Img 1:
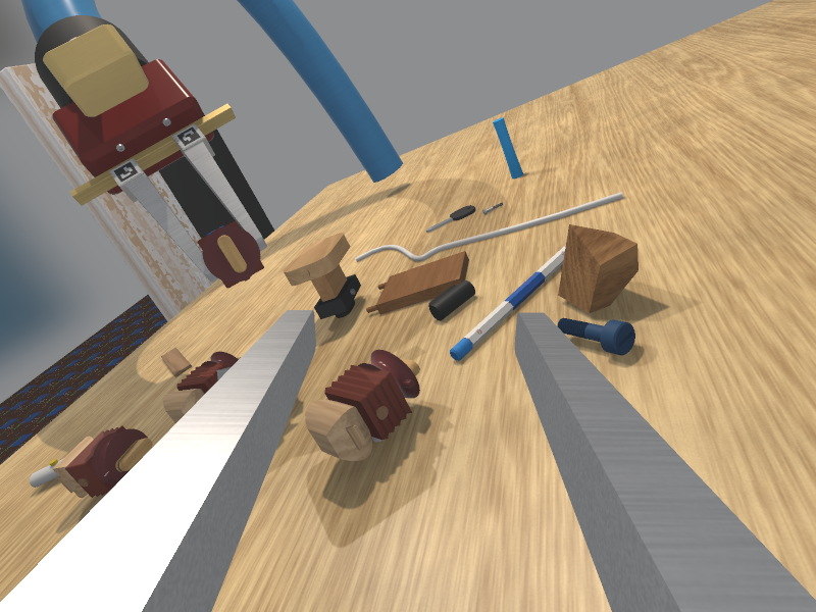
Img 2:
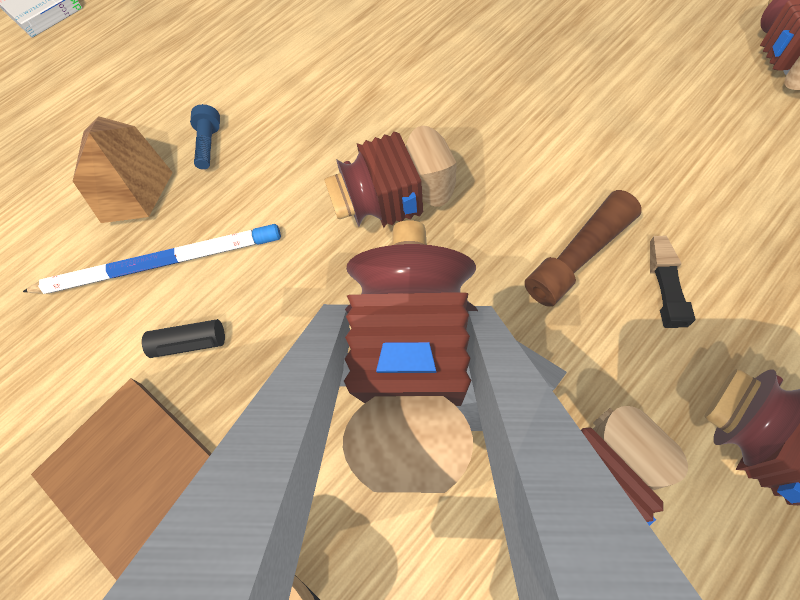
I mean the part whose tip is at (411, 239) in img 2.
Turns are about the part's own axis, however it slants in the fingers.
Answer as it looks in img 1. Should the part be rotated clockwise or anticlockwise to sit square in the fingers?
anticlockwise
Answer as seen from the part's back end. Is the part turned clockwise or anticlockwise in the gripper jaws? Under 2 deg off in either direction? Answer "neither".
anticlockwise
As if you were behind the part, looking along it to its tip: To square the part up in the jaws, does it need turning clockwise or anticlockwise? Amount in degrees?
4 deg clockwise
